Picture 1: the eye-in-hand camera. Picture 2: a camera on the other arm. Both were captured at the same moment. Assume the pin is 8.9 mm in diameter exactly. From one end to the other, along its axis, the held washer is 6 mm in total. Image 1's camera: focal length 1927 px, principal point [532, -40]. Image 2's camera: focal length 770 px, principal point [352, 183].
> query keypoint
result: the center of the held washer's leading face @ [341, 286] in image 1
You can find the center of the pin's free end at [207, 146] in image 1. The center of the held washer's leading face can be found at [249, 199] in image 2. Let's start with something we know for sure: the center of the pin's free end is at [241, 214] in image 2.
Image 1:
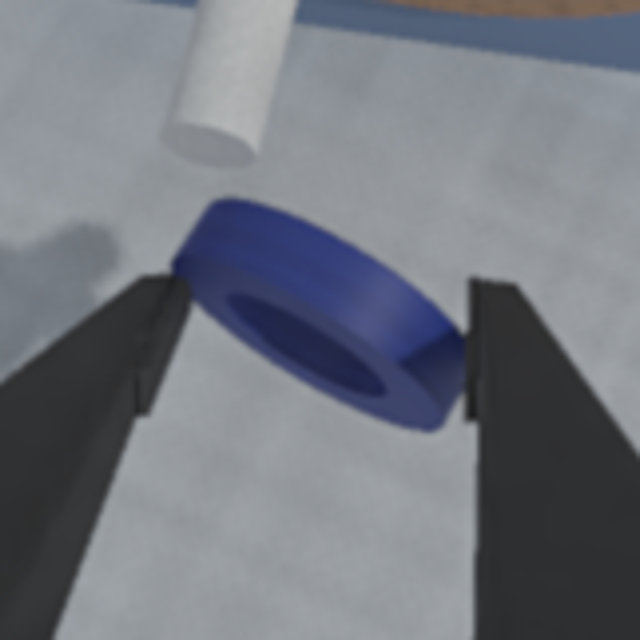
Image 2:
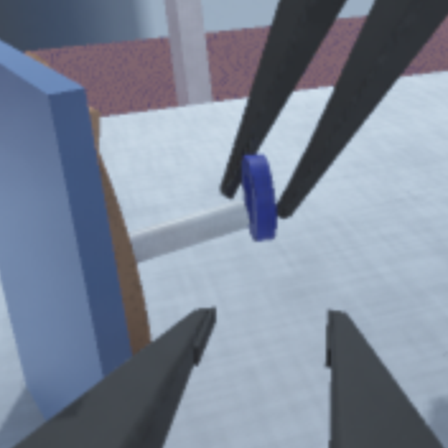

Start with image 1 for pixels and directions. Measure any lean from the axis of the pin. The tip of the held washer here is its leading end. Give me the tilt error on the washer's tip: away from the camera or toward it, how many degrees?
Toward the camera, 6.0°

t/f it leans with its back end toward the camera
false
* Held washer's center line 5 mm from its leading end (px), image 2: [264, 197]

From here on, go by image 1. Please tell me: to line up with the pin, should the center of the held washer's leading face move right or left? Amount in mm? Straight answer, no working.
Left, 14.5 mm

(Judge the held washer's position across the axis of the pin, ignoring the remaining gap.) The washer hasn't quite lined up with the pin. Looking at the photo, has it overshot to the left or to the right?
It has overshot to the right.
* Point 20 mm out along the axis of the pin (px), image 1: [149, 357]
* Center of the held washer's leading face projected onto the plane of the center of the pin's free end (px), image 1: [365, 182]
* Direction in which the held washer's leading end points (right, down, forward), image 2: [-0.96, 0.11, -0.27]

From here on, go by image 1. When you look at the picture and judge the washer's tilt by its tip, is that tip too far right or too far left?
The tip is too far right.
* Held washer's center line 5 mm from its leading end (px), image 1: [312, 335]
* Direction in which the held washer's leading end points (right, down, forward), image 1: [0.47, -0.77, 0.43]
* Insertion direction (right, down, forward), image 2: [-0.81, 0.25, -0.53]
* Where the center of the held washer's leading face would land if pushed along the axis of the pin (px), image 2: [220, 207]

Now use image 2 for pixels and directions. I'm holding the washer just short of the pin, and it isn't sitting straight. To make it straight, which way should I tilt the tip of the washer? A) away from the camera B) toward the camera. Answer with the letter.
B

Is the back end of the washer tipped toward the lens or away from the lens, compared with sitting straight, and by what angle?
Toward the lens, 16.6°
